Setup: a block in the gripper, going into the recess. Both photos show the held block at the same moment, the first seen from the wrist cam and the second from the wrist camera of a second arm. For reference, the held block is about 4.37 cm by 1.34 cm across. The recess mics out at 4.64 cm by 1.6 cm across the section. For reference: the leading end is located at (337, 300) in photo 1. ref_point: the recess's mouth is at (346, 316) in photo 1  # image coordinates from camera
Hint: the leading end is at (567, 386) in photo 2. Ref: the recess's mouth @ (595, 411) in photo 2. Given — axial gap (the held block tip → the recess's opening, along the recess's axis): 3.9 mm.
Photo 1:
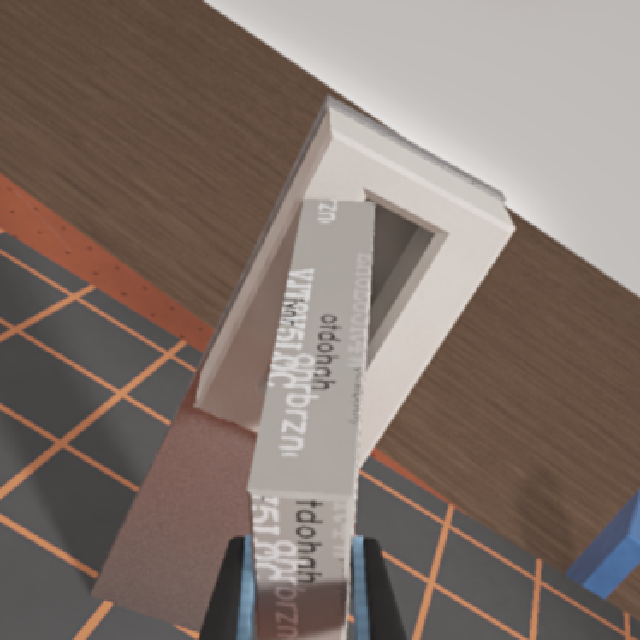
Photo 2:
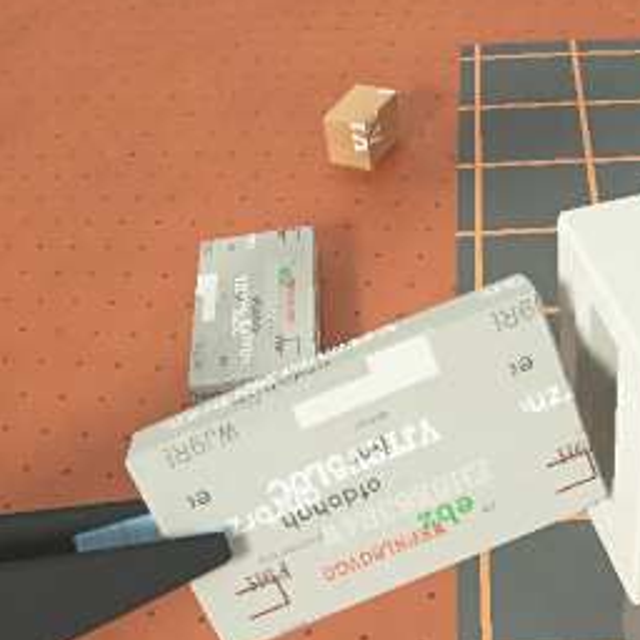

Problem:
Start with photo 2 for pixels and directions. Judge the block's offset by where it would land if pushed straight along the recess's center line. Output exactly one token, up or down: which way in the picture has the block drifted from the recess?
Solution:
up
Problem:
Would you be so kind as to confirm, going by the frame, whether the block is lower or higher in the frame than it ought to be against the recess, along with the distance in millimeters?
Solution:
Higher, 6 mm
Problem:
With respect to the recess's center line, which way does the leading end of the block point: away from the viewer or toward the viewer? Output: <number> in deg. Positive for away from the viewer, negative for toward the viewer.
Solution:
-8
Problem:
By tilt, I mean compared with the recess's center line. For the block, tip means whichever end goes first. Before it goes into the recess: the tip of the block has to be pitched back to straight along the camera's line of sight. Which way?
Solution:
Away from the lens
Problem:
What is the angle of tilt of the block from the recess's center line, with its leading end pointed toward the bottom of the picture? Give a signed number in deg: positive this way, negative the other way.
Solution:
-6
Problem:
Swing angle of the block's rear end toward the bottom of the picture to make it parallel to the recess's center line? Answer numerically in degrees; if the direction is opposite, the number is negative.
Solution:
-6
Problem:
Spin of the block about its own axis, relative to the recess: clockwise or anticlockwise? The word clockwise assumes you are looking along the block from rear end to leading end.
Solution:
anticlockwise
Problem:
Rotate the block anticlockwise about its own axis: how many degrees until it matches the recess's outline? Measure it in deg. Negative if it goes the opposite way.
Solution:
-26
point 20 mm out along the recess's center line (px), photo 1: (349, 360)
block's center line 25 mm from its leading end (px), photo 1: (328, 374)
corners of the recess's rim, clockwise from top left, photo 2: (580, 290), (614, 349), (608, 519), (580, 461)
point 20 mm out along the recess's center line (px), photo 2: (493, 439)
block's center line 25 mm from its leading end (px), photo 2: (442, 436)
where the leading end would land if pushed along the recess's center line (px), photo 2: (586, 381)
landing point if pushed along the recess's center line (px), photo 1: (336, 292)
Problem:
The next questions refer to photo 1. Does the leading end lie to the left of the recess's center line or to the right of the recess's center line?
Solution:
left
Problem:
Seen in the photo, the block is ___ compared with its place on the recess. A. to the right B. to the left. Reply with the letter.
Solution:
B
